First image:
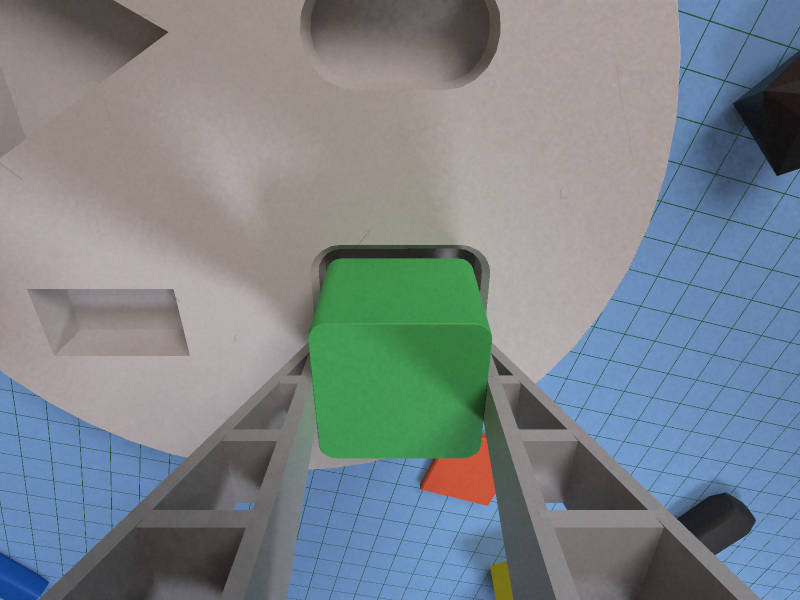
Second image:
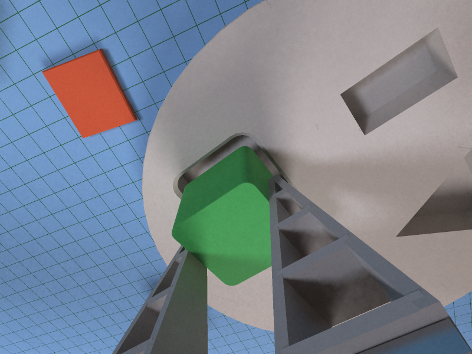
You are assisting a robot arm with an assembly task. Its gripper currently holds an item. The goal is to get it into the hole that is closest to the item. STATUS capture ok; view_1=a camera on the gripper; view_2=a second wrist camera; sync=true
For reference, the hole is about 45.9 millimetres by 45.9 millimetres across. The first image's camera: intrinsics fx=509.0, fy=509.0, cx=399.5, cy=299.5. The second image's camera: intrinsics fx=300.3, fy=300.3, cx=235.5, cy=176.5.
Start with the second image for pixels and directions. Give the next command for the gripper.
It's lined up and straight, so guide it straight in.
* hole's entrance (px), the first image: (400, 323)
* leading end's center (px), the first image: (399, 321)
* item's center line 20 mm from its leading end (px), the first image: (399, 362)
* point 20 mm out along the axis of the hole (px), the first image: (400, 364)
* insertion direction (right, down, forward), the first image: [0.00, -0.49, 0.87]
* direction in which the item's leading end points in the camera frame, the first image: [0.00, -0.49, 0.87]
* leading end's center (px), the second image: (238, 195)
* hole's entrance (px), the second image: (236, 192)
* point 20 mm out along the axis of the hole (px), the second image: (236, 216)
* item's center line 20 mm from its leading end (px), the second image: (238, 219)
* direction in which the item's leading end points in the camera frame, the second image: [0.00, -0.48, 0.88]
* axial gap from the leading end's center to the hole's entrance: 1.2 mm
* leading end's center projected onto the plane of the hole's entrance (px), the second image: (238, 193)
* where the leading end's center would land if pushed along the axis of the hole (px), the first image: (399, 319)
